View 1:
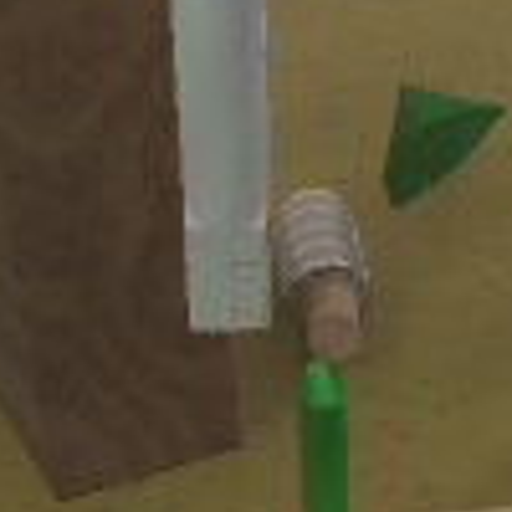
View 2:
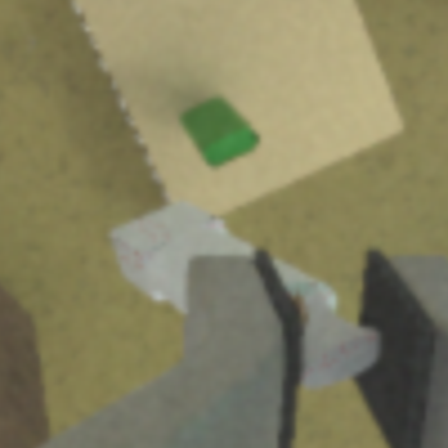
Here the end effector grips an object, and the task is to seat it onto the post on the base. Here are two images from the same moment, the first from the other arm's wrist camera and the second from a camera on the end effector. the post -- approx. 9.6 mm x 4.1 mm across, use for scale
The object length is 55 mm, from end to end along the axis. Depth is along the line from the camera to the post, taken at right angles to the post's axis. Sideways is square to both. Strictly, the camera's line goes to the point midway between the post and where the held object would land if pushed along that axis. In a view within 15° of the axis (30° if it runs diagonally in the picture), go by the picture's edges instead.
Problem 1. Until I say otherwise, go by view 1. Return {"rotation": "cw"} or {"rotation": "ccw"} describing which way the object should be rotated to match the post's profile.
{"rotation": "ccw"}
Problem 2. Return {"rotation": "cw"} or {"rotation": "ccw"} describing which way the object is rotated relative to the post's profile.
{"rotation": "cw"}
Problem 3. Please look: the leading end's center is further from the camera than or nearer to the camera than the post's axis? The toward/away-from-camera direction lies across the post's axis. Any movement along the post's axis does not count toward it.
further
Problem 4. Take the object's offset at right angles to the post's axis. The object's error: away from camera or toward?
Away from the camera.
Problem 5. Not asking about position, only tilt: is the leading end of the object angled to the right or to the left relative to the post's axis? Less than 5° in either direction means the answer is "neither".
neither
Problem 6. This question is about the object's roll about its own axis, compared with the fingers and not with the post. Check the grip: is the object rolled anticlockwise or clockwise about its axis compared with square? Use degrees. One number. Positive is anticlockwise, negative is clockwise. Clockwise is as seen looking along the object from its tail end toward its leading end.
19
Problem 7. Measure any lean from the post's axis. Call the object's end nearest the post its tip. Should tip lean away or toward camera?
toward
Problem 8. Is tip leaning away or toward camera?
away
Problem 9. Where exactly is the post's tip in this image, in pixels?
(320, 377)
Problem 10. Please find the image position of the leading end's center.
(231, 291)
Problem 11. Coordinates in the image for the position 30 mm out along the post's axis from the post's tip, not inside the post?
(311, 83)
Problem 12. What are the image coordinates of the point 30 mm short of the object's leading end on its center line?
(220, 44)
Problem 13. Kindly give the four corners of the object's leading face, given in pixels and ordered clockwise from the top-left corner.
(195, 254), (270, 253), (270, 330), (189, 332)
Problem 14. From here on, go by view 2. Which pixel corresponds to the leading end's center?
(154, 237)
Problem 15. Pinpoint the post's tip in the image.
(232, 149)
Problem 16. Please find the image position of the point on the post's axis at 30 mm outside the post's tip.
(282, 212)
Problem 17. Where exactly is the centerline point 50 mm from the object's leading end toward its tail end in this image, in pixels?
(323, 344)
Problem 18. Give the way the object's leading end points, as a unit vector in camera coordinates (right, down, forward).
[-0.31, -0.20, 0.93]
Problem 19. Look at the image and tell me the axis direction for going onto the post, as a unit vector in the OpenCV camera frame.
[-0.06, -0.31, 0.95]
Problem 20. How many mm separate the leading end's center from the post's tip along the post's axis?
3.0 mm
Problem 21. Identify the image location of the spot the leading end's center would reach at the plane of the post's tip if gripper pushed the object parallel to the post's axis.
(151, 231)
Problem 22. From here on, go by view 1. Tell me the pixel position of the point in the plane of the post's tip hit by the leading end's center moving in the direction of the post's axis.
(233, 317)
